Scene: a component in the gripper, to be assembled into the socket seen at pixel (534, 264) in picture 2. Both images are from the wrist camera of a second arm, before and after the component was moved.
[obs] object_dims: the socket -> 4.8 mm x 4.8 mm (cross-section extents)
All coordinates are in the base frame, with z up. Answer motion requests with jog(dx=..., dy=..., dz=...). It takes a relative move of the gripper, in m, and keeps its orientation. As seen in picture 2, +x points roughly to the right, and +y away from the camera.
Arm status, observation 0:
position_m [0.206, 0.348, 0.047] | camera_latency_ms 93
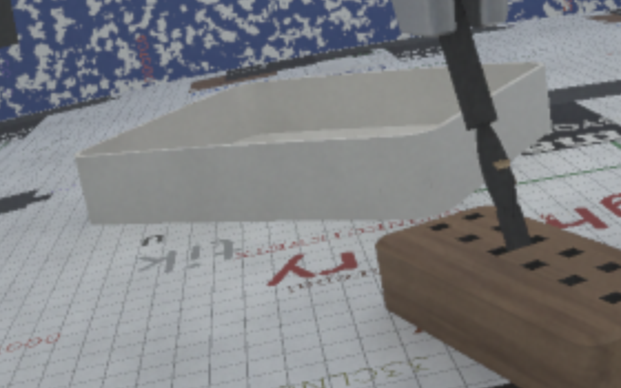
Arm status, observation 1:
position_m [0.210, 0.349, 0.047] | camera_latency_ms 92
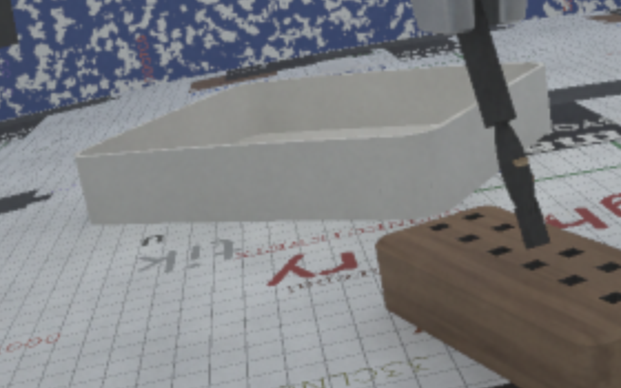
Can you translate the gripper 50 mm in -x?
jog(dx=-0.050, dy=0.000, dz=0.000)
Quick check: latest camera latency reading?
92 ms
